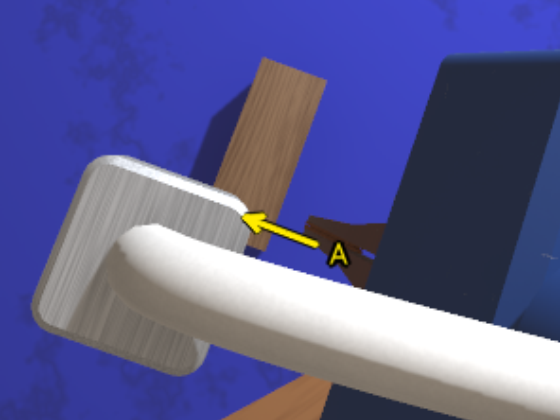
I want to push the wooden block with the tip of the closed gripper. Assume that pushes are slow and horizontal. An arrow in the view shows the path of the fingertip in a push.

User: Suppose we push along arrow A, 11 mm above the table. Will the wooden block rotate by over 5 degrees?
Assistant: Yes
